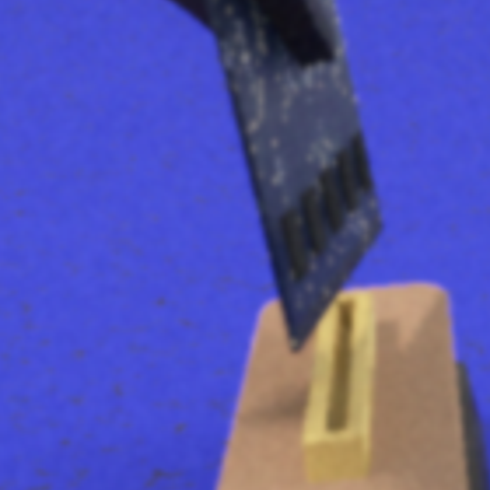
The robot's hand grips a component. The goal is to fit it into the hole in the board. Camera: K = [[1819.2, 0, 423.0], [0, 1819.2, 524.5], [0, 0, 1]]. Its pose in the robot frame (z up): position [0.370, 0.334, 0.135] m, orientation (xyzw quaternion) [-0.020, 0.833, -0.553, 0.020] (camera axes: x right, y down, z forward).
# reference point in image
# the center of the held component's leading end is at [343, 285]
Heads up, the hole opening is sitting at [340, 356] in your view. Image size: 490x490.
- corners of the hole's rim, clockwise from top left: [337, 298], [354, 296], [344, 429], [323, 431]
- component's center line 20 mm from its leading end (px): [318, 177]
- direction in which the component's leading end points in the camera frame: [0.20, 0.90, 0.38]
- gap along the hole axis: 7.4 mm
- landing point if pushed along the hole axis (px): [347, 324]
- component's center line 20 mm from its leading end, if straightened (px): [330, 175]

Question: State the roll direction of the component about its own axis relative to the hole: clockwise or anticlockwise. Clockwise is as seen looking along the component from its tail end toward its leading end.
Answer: clockwise

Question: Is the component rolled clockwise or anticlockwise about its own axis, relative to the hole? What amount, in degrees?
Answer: 11° clockwise

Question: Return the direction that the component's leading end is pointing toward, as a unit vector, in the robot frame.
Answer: [-0.19, -0.01, -0.98]

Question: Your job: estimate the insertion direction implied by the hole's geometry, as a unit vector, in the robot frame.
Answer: [-0.08, -0.01, -1.00]

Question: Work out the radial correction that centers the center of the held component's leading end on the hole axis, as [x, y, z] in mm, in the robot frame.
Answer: [-0.6, 19.0, -0.1]

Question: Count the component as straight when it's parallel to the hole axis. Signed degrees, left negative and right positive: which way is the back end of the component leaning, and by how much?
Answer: -6°

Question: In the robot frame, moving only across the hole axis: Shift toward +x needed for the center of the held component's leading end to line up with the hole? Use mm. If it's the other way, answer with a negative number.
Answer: -0.6

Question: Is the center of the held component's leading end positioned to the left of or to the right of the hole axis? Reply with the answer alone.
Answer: right

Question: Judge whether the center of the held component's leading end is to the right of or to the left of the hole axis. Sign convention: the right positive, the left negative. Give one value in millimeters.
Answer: 1.8

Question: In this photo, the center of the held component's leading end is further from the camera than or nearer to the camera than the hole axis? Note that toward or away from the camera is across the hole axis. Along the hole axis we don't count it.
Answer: further

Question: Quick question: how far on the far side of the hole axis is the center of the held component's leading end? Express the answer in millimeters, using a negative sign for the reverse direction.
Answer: 18.9
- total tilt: 6°
